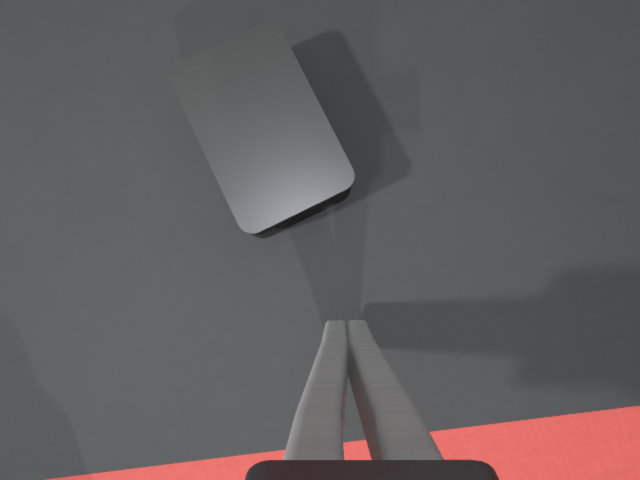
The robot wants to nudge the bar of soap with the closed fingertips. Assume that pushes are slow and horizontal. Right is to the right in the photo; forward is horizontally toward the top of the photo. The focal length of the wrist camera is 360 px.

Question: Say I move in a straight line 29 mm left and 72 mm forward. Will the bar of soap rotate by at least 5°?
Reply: No.

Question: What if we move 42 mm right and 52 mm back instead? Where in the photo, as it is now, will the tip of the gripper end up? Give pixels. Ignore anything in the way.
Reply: (435, 452)

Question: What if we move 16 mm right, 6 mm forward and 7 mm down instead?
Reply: (377, 325)
